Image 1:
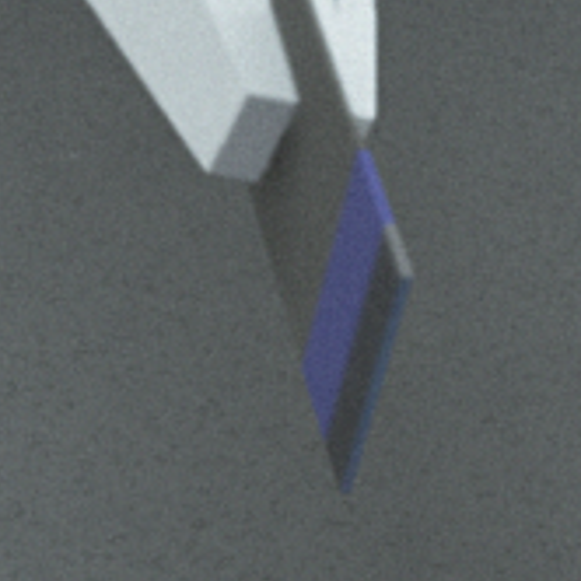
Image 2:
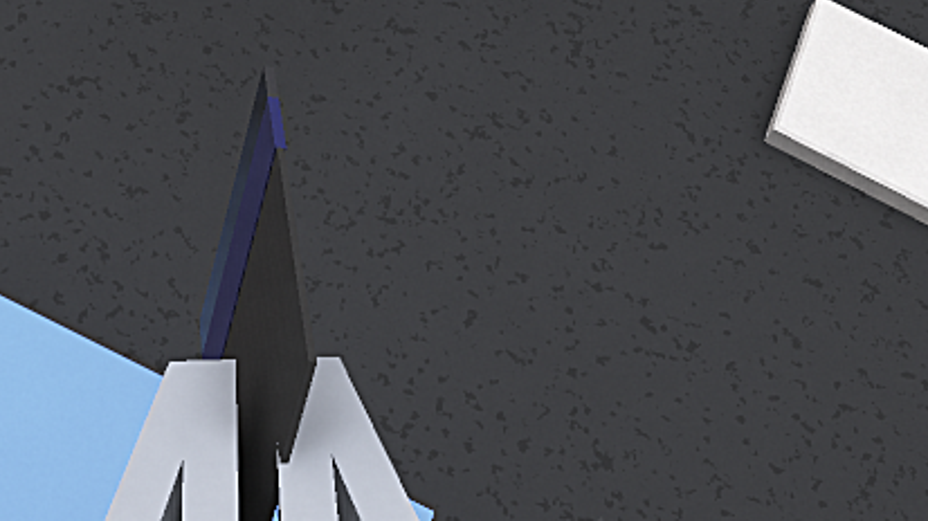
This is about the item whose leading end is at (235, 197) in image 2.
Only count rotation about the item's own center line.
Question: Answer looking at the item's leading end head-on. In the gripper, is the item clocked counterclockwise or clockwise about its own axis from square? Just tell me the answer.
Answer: Counterclockwise
